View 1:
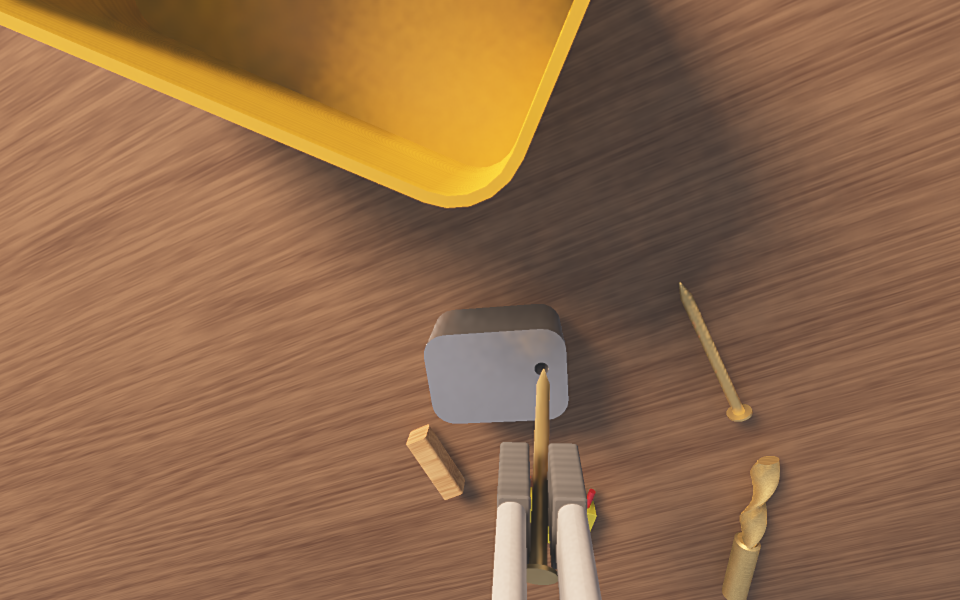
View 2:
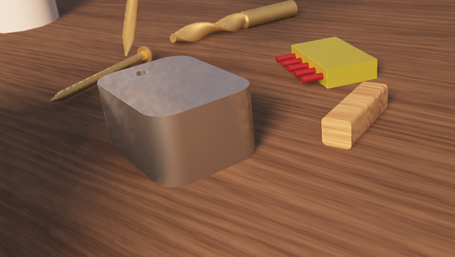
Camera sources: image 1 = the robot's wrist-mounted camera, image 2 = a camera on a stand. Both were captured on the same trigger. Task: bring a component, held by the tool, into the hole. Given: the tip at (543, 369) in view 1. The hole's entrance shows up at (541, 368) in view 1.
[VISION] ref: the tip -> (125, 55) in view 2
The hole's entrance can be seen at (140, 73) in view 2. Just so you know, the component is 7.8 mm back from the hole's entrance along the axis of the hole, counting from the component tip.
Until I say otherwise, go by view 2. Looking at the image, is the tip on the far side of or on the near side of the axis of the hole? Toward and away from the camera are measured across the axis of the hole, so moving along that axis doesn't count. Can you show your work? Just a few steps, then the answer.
View 2: tip at (125, 55), hole at (140, 73)
View 1: tip at (543, 369), hole at (541, 368)
Let g be the gap along the axis, d the offset away from view 2's camera, and s the offset to the right in view 2
s ≈ -4.0 mm
In view 2 it looks 7.2 mm out along the axis: 0.95 g + 0.32 d = 7.2
In view 1 it looks 0.8 mm across the axis (right is positive): 0.92 d - 0.38 s = 0.8
Solving: g = 7.8 mm, d = -0.8 mm
=> near side
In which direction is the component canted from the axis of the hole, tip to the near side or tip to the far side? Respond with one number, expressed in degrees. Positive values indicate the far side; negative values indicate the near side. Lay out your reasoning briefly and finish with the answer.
If it were straight, the component would be seen about 74° from end-on
It's seen about 76° from end-on
Its back end leans 76 - 74 = 2° to the far side, so its tip points to the near side
=> -2
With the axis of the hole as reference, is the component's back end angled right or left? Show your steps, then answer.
Tip at (125, 55)
10 mm back along its center line: (129, 28)
If it were straight, that would be at (120, 28)
The difference has a component of 8.8 px right
At about 2.83 px/mm, that's 8.8 / 2.83 = 3.1 mm
Its back end leans asin(3.1 / 10) = 18° that way, so its tip points left
=> right
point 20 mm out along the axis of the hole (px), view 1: (544, 398)
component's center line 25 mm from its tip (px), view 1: (542, 429)
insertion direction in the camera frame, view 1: [0.08, -0.37, 0.93]
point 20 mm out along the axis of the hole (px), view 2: (130, 20)
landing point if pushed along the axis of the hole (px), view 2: (129, 75)
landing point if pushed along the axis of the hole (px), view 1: (542, 359)
